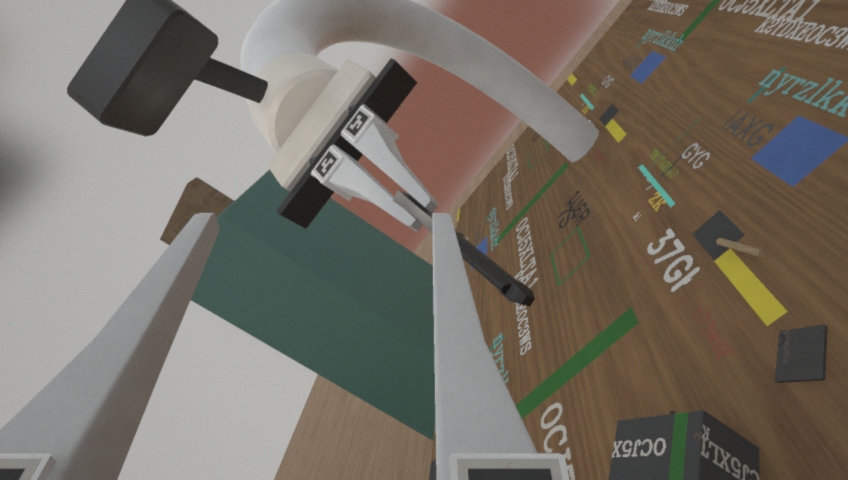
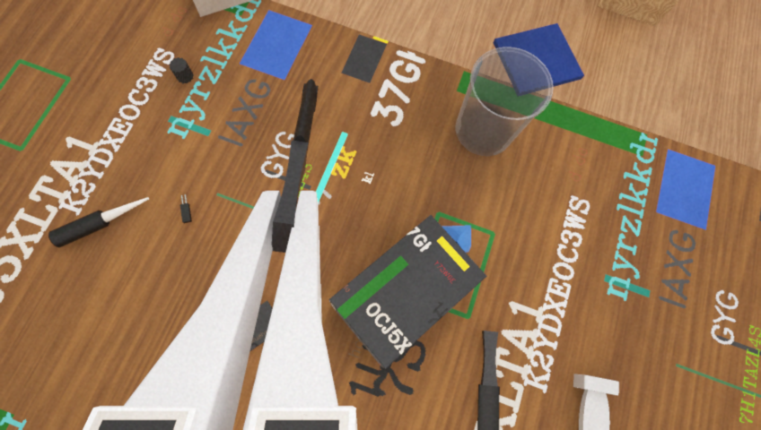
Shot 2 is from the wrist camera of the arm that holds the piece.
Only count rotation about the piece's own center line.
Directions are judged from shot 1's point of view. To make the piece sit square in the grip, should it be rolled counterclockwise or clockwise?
Clockwise
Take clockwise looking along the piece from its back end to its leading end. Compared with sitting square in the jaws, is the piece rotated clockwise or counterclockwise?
Clockwise
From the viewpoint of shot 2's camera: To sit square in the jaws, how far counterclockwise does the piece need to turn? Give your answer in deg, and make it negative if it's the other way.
11.6
